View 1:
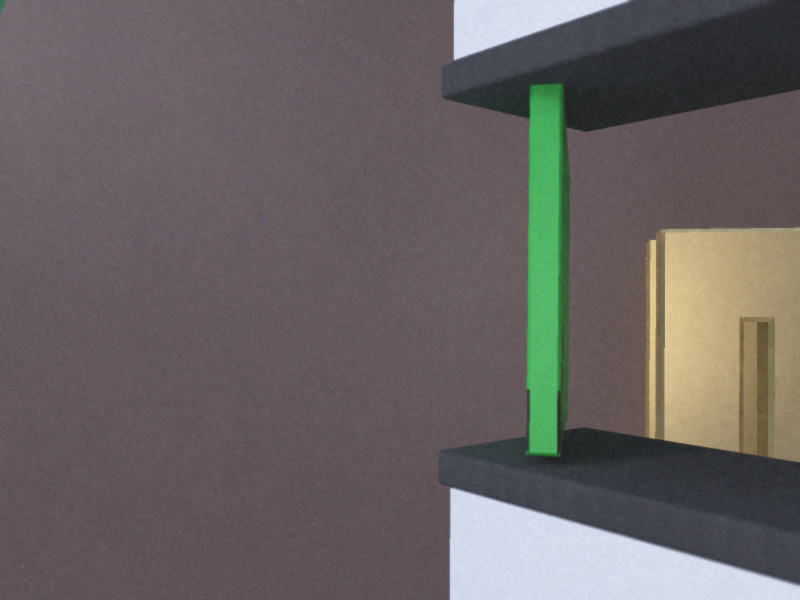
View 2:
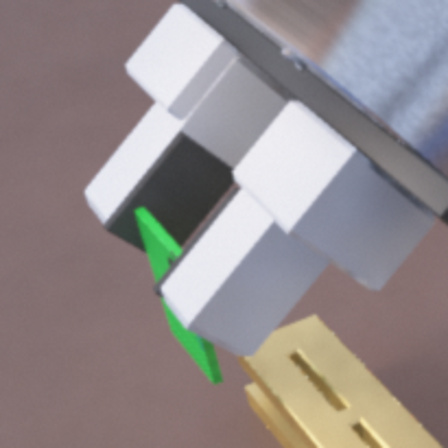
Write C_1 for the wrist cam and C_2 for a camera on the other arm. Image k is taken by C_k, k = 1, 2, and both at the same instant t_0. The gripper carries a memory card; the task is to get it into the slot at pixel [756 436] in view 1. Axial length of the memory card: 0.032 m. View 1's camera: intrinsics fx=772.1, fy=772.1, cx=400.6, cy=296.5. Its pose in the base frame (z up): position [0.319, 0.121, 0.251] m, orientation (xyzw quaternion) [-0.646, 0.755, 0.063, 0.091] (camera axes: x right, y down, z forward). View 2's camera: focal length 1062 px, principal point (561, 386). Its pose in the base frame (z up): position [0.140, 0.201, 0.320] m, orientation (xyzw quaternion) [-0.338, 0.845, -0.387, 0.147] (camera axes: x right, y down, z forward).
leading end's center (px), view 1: (559, 294)
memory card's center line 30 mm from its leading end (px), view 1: (546, 269)
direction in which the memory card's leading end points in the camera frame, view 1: [0.23, 0.05, 0.97]
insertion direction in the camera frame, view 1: [0.22, 0.02, 0.98]
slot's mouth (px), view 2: (316, 379)
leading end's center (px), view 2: (197, 356)
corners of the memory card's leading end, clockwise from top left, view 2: (171, 332), (180, 329), (223, 381), (214, 385)
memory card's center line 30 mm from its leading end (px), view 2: (162, 240)
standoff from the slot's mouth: 6.9 mm
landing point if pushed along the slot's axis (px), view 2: (203, 379)
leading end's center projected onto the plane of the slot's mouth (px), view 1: (560, 295)
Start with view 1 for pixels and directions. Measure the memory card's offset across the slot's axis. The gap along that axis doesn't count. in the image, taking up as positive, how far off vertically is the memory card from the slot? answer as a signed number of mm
+15.1 mm
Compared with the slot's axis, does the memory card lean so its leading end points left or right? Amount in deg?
right, 1 degree
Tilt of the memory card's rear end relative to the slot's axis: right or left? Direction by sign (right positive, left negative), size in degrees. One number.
-1
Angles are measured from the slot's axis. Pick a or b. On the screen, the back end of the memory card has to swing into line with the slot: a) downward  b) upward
a
